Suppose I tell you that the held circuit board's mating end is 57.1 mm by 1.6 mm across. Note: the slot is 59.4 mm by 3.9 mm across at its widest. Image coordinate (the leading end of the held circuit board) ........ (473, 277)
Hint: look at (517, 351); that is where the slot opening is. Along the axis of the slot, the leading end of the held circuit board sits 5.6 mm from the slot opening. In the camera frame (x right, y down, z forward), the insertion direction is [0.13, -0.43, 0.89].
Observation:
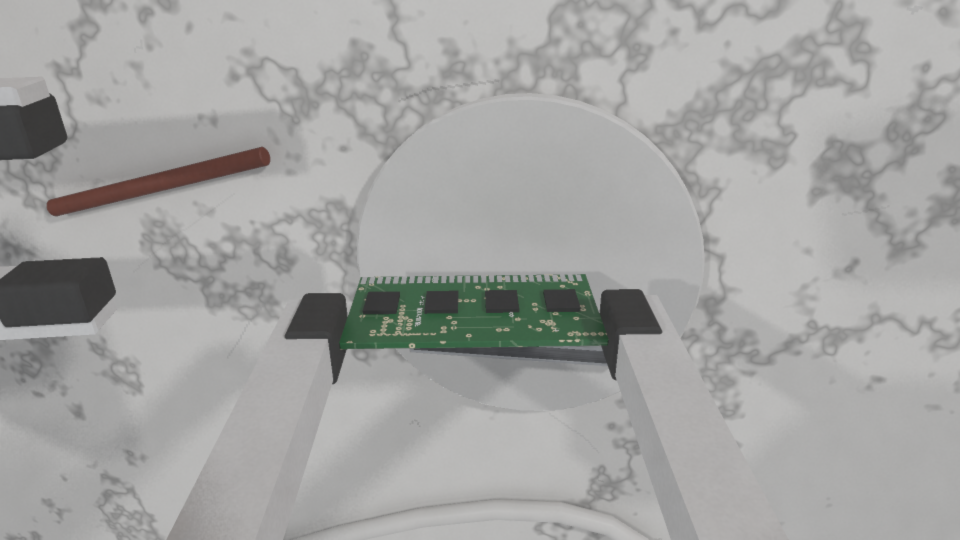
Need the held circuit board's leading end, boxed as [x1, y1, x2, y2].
[364, 273, 582, 282]
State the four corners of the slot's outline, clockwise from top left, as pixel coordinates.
(412, 337), (627, 352), (626, 365), (413, 349)
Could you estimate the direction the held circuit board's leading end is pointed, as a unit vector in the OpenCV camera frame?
[-0.02, -0.45, 0.89]
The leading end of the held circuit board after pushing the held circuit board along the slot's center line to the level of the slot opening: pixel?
(476, 268)
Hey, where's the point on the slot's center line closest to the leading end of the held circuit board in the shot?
(516, 362)
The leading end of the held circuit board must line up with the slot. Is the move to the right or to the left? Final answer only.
right
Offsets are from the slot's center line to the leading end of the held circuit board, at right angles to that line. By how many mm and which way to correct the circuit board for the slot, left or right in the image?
16 mm right
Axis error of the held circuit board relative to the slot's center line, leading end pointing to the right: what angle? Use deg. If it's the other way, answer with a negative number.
-9
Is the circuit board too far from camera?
No
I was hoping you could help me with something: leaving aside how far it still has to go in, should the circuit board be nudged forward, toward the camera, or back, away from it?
back
